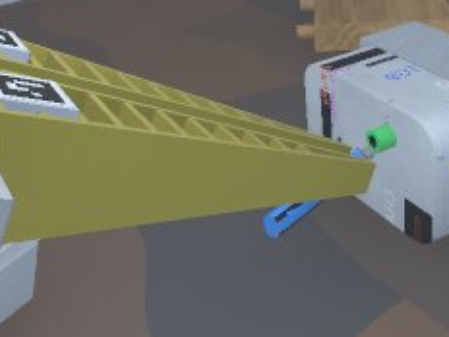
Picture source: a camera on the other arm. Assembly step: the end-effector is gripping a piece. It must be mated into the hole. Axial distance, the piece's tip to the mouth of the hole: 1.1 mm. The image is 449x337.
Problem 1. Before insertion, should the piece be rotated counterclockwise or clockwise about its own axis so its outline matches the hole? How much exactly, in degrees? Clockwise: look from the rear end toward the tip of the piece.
Hard to tell from this view: probably between 26° clockwise and 40° counterclockwise. I'd look again from closer, or from another side.
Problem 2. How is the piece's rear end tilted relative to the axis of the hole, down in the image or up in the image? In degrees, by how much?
Down, 11°
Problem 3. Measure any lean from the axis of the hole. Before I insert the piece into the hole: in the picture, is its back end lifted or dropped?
Dropped
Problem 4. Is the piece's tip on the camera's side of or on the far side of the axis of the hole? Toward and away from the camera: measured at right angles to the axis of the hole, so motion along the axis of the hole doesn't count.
Far side
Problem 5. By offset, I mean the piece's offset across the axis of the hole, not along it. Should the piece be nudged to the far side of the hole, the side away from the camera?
No
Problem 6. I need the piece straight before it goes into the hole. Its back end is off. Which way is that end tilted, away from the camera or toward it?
Toward the camera.
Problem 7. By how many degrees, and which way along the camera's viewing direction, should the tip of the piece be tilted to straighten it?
13° toward the camera
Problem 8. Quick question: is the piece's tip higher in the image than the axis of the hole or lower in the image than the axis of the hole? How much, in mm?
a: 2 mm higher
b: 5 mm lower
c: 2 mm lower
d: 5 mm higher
c
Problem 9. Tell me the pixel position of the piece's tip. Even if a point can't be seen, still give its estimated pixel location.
(370, 151)
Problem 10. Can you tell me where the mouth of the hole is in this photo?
(372, 141)
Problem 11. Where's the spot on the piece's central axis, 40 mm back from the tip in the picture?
(283, 217)
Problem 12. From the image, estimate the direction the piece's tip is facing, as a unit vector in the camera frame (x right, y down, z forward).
[0.68, -0.34, 0.65]
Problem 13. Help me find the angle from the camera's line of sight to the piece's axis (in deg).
47°
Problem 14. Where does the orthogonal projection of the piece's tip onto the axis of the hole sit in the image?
(370, 142)
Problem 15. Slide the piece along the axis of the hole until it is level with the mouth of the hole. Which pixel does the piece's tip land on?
(372, 150)
